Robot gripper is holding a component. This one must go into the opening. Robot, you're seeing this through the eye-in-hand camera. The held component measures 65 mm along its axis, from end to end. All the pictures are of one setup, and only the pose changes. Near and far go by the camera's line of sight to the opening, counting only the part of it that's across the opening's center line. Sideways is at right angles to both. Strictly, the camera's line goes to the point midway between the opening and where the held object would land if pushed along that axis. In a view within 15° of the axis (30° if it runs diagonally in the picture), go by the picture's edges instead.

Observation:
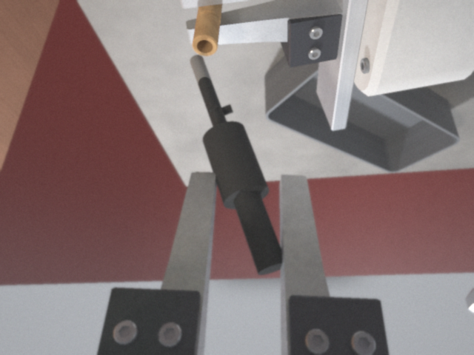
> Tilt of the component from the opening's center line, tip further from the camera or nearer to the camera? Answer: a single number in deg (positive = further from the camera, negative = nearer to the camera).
-3

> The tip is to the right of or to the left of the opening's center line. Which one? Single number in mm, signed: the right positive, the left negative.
-1.9

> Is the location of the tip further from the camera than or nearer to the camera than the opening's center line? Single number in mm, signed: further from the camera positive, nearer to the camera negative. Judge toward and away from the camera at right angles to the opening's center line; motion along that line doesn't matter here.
3.6

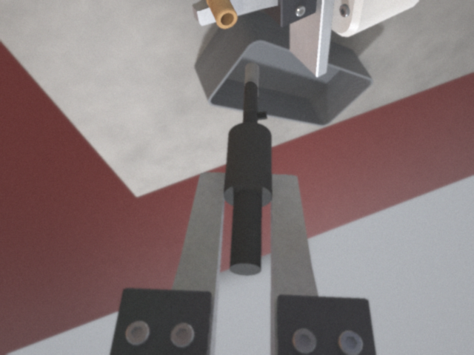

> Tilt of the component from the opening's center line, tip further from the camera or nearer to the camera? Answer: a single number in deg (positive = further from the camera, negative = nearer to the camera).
8

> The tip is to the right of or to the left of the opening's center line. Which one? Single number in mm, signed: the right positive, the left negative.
0.2

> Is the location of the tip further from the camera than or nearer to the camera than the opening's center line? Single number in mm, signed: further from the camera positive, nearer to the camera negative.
1.3

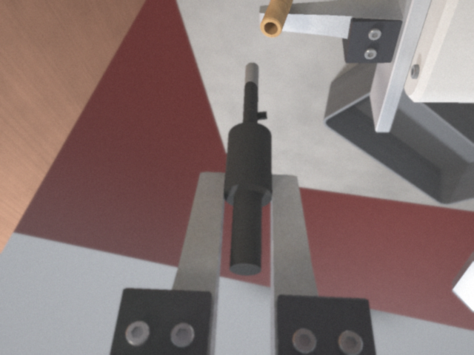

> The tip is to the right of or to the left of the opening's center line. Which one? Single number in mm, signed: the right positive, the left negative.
-0.8

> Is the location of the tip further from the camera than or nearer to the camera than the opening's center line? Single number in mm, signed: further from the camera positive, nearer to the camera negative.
1.6

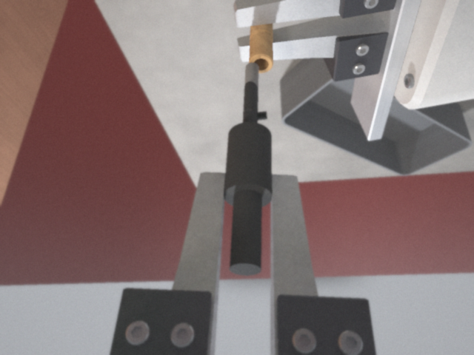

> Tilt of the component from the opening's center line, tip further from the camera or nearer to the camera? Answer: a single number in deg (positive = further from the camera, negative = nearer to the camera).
0

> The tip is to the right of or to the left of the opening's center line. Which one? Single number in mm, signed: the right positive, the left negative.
-2.7

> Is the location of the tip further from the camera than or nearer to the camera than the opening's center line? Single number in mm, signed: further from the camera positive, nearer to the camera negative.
1.0

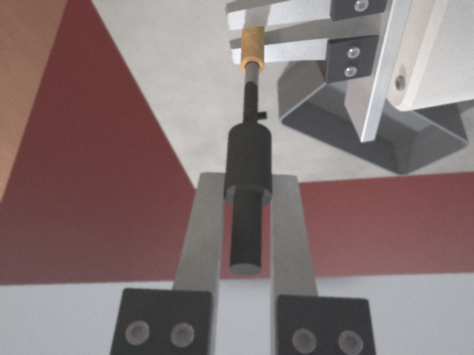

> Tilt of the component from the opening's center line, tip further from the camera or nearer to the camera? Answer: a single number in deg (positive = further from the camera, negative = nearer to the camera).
0

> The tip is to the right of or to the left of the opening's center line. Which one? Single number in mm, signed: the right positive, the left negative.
0.0

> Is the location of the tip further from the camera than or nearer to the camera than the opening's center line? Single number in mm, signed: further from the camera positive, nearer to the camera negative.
0.0
